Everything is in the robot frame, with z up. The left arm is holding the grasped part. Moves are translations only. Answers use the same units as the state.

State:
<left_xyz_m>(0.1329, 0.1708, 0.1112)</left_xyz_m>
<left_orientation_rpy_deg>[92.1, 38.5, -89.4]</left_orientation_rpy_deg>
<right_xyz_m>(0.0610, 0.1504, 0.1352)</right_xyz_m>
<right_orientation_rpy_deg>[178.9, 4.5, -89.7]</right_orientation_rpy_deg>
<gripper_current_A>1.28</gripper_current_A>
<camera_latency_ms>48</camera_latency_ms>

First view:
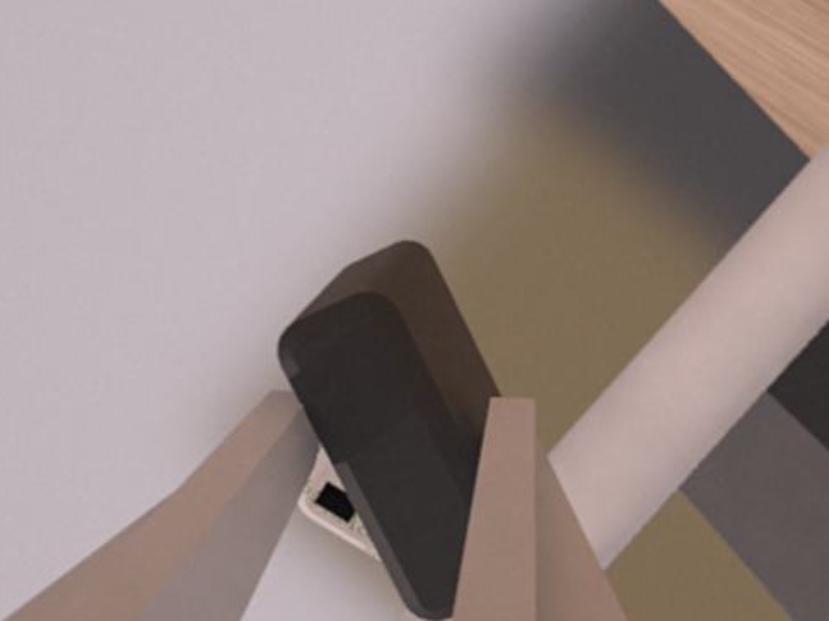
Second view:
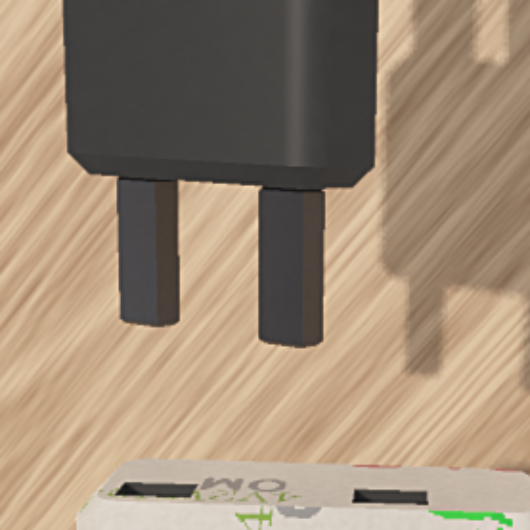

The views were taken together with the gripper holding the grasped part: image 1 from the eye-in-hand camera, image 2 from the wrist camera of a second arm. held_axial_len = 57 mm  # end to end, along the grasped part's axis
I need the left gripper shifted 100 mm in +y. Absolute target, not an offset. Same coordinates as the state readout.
(0.1329, 0.2708, 0.1112)

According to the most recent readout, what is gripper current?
1.28 A
